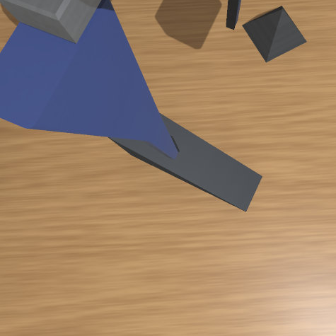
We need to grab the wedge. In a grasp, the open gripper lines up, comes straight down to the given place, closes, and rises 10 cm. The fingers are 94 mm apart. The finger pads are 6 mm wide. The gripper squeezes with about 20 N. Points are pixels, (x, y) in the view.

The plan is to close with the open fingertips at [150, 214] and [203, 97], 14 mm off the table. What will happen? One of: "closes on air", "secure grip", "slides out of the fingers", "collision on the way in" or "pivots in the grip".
secure grip
